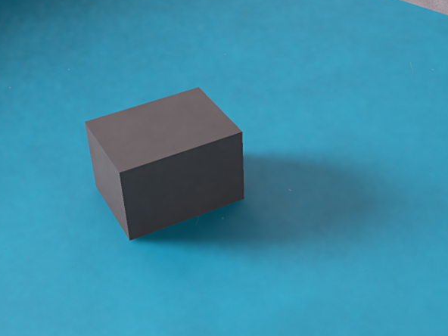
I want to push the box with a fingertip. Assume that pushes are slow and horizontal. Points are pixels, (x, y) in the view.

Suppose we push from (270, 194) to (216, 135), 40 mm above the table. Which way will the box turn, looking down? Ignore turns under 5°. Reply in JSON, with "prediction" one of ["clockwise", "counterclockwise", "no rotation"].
{"prediction": "counterclockwise"}
